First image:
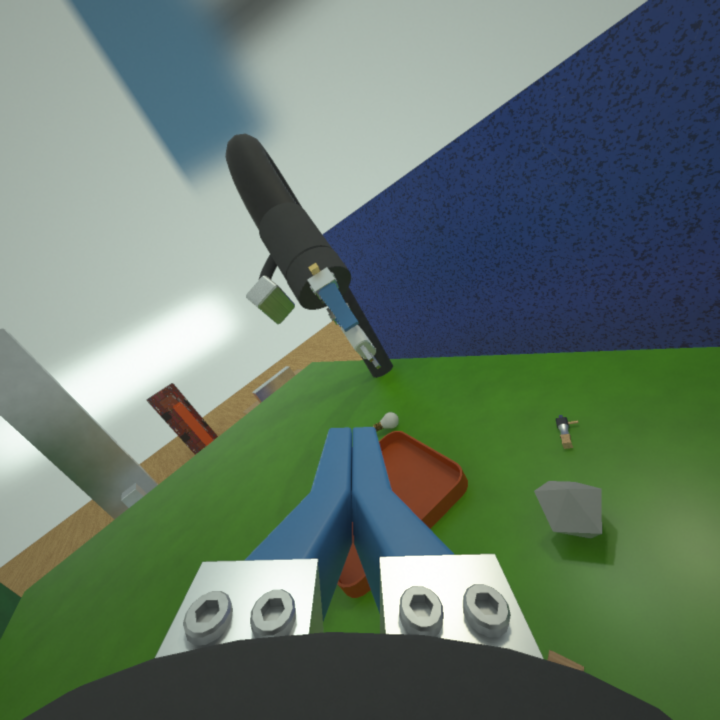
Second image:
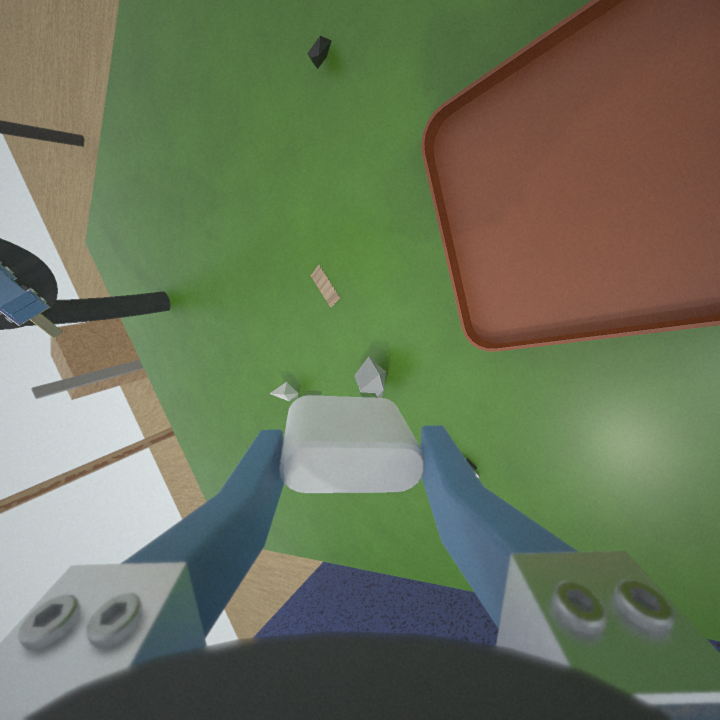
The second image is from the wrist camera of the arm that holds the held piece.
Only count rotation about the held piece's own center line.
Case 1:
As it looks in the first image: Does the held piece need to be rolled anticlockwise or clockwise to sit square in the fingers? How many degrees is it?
Clockwise, 7 degrees
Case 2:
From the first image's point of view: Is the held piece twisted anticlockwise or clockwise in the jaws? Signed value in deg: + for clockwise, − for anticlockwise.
-7
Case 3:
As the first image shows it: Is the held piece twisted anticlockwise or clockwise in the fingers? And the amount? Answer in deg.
Anticlockwise, 7 degrees
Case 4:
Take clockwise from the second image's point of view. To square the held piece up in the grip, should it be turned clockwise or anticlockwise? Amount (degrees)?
Anticlockwise, 7 degrees
